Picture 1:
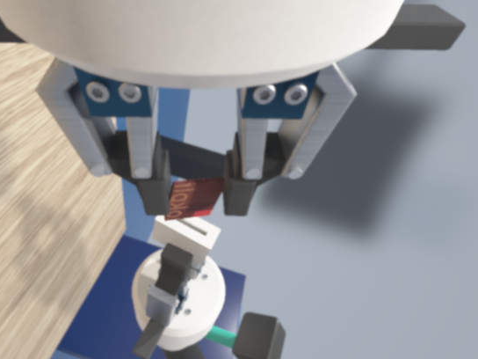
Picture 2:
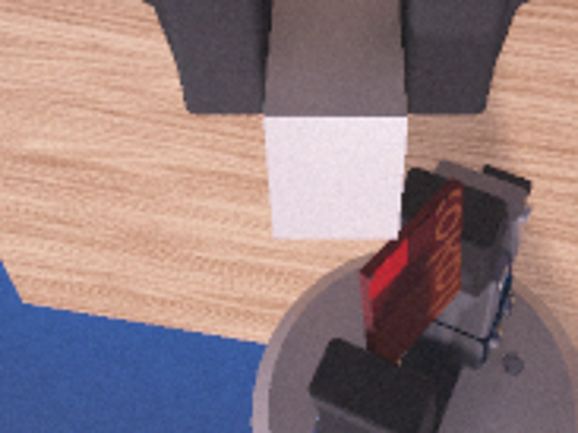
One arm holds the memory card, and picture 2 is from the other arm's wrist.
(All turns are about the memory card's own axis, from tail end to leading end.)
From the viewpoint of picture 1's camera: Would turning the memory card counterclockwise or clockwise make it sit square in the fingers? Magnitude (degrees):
Clockwise, 15°
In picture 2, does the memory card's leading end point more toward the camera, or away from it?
Toward
